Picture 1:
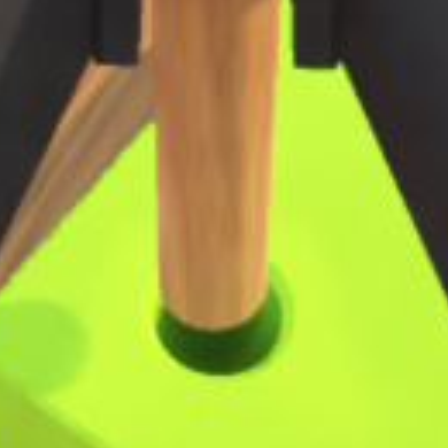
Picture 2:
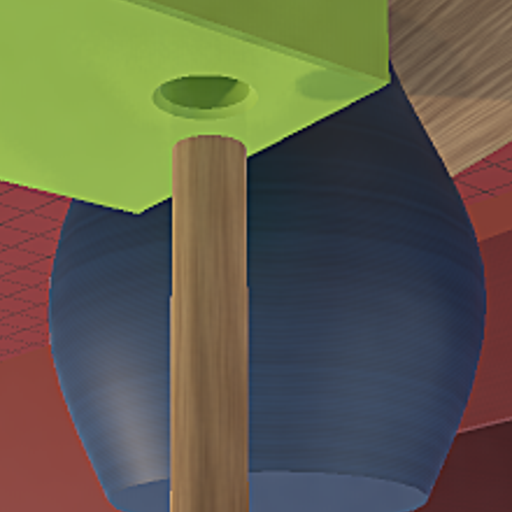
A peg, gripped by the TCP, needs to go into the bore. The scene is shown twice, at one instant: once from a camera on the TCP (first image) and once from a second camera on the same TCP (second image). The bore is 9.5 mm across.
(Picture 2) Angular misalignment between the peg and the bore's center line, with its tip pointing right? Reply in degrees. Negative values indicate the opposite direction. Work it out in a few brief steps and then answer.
Tip at (209, 149)
30 mm back along its center line: (209, 429)
If it were straight, that would be at (209, 429)
The difference has a component of 0.0 px right
At about 9.99 px/mm, that's 0.0 / 9.99 = 0.0 mm
Its rear end leans asin(0.0 / 30) = 0° that way
So: 0
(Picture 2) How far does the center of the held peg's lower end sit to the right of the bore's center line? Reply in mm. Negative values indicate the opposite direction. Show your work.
Tip at (209, 149), bore at (205, 98)
Gap along the axis ≈ 6.1 mm
Pushed straight in, it lands at (209, 95)
Its miss has a component of 4.2 px right
Scale that way ≈ 9.45 px/mm
Offset = 4.2 / 9.45 = 0.4 mm
So: 0.4
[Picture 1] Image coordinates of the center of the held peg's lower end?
(212, 280)
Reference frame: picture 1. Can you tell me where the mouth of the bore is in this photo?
(218, 311)
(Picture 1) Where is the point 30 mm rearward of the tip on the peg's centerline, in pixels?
(215, 52)
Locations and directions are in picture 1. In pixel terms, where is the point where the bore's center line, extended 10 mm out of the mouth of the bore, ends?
(219, 246)
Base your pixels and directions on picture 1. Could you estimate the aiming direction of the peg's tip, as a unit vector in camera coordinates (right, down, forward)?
[0.04, 0.59, 0.80]
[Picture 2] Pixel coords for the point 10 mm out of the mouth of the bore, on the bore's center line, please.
(205, 186)
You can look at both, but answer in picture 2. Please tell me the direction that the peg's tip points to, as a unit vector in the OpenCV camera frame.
[0.00, -0.97, 0.24]
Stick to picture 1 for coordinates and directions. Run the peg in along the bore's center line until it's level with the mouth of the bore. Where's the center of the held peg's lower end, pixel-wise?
(212, 319)
